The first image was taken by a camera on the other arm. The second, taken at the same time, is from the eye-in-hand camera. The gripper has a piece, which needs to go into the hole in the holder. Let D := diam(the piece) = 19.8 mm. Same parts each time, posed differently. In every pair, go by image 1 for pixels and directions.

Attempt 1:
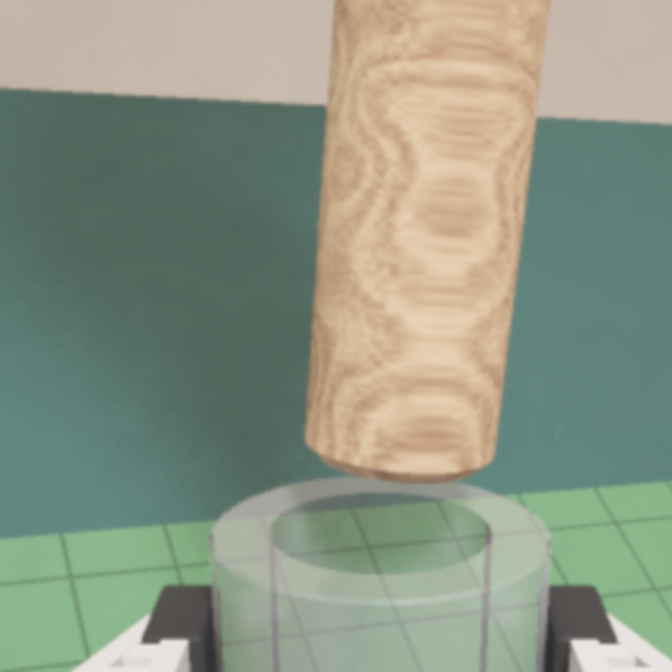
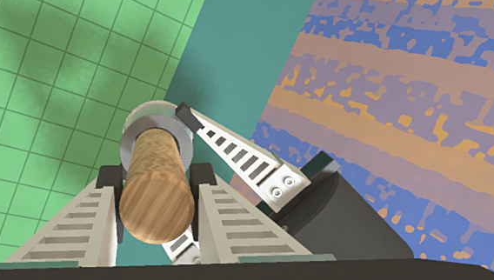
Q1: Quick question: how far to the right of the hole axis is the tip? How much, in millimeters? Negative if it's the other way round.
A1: 2
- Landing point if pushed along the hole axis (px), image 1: (397, 523)
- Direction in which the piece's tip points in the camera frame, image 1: [-0.09, 0.93, 0.35]
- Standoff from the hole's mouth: 7 mm

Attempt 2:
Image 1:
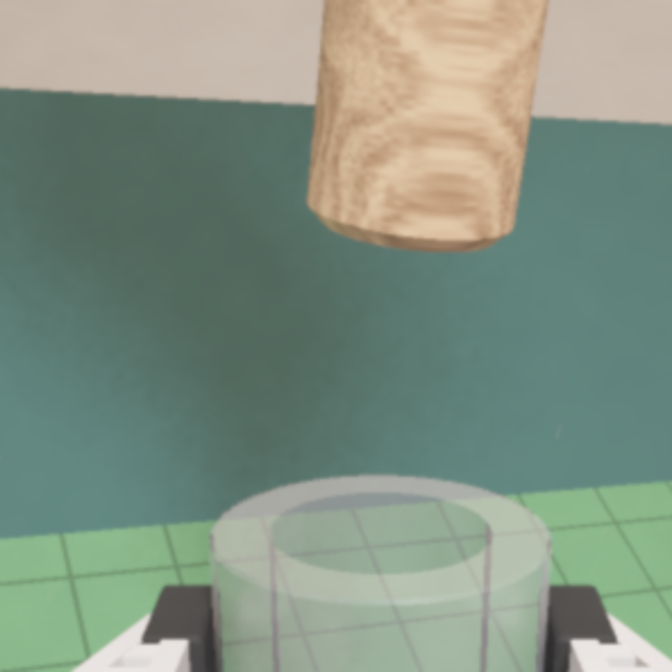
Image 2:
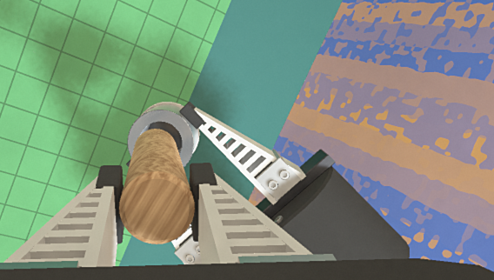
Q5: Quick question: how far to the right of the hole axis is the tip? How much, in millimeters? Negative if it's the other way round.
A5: 2
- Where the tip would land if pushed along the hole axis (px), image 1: (404, 528)
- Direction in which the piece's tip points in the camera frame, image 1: [-0.12, 0.88, 0.46]
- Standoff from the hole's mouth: 31 mm

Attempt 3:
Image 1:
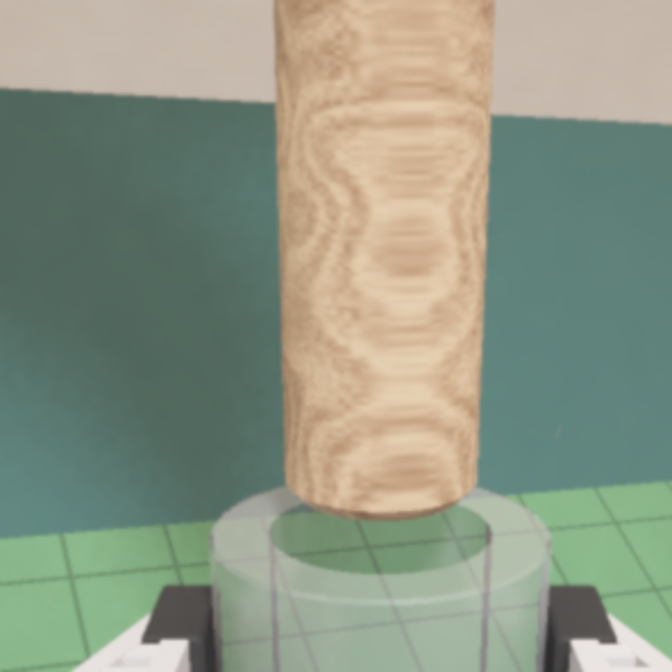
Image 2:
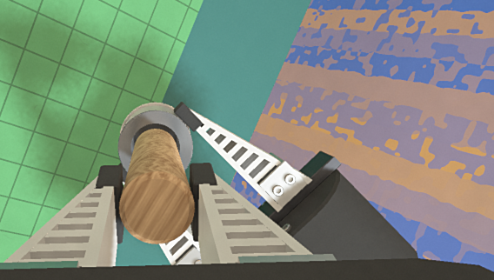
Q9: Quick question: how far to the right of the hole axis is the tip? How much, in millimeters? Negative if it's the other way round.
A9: 0
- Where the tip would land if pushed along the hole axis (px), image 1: (380, 529)
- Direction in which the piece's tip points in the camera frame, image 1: [-0.01, 0.92, 0.39]
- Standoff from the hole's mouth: 4 mm

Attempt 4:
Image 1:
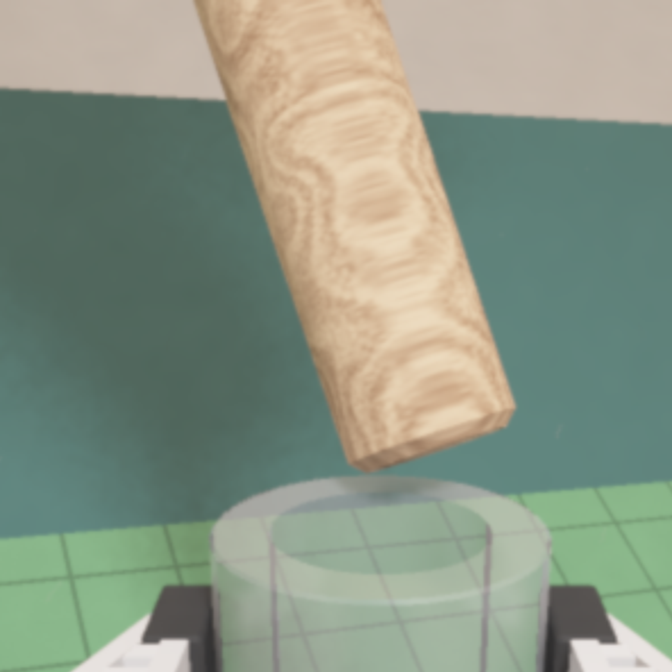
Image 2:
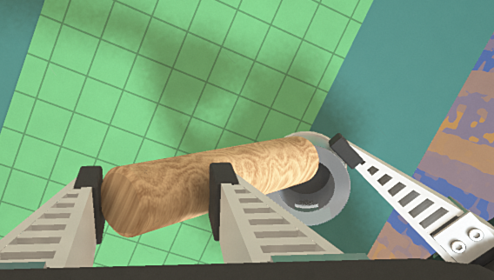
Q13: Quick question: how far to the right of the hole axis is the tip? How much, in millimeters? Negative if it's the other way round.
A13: 6
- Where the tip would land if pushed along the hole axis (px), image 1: (435, 493)
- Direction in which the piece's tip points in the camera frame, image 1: [0.32, 0.95, 0.04]
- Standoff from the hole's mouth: 5 mm

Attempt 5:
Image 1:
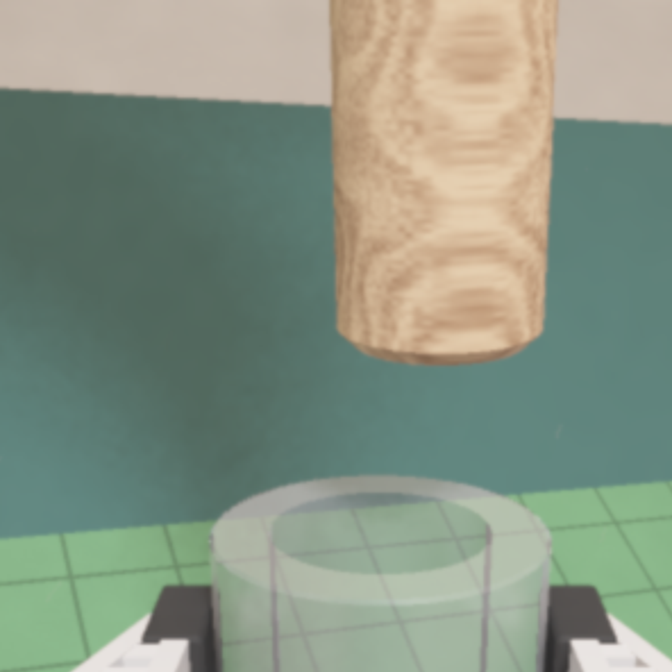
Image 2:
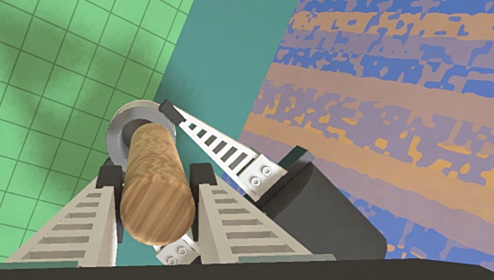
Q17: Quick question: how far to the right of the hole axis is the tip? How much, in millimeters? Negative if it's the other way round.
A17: 6
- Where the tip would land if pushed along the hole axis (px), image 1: (434, 540)
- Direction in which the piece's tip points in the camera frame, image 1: [0.00, 0.91, 0.42]
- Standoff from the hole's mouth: 21 mm

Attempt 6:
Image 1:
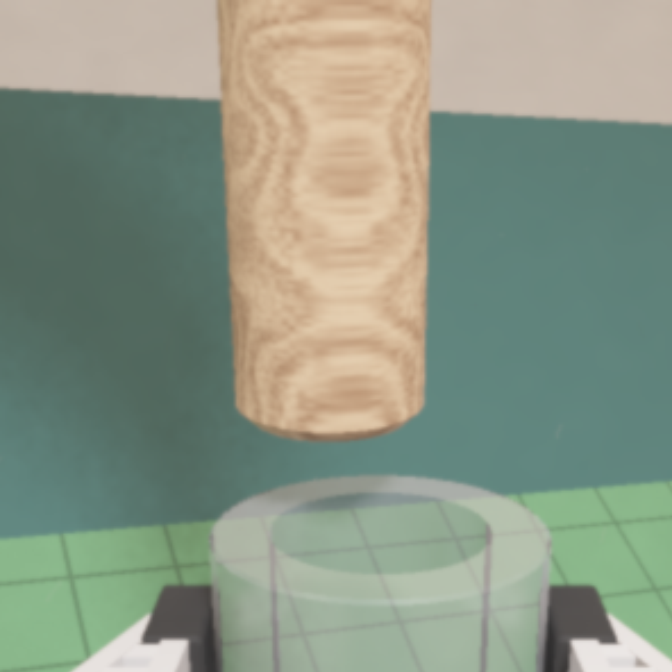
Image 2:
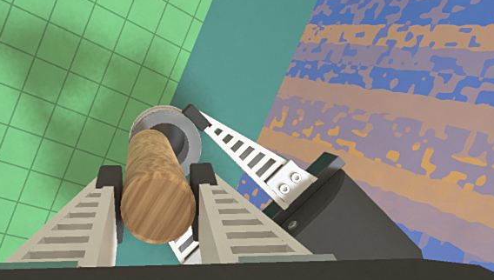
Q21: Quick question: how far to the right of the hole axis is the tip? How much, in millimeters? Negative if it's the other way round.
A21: -5
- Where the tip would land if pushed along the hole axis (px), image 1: (331, 511)
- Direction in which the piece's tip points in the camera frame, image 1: [-0.01, 0.90, 0.43]
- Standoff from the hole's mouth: 11 mm
